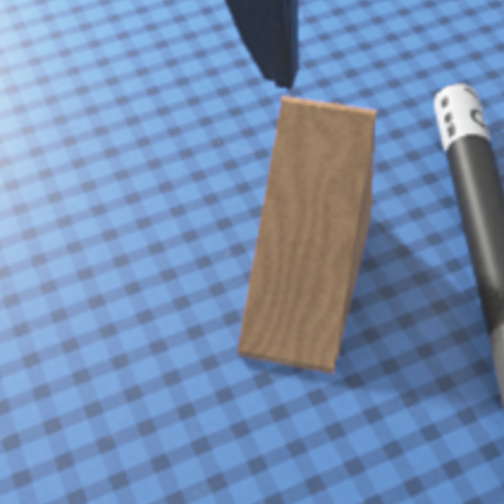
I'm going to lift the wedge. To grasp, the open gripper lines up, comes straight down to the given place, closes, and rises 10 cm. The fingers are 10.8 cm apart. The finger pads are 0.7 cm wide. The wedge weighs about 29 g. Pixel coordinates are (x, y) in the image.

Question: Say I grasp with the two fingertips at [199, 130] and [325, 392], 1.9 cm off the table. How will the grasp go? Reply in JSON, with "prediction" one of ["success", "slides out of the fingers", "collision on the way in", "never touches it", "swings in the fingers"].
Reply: {"prediction": "slides out of the fingers"}
